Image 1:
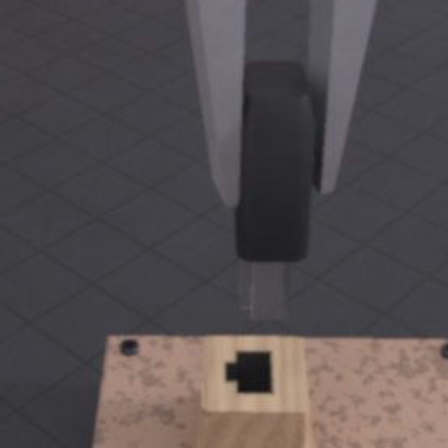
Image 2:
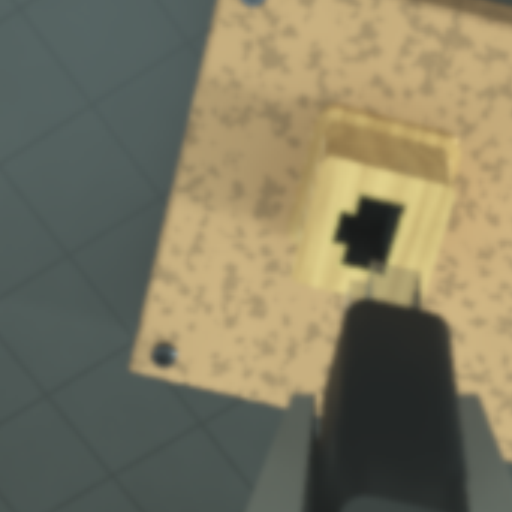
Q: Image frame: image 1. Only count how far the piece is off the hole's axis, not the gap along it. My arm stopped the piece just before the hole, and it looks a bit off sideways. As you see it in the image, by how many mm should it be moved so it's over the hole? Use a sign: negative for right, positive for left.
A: +2.3 mm
